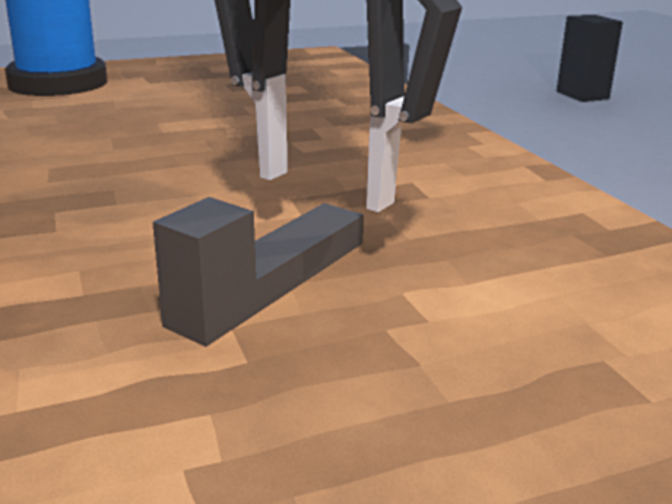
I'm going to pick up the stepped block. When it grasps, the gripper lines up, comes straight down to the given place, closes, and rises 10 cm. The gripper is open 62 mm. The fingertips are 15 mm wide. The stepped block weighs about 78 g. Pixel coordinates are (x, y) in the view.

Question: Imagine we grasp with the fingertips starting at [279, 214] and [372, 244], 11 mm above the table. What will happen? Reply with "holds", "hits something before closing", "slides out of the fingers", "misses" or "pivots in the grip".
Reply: holds
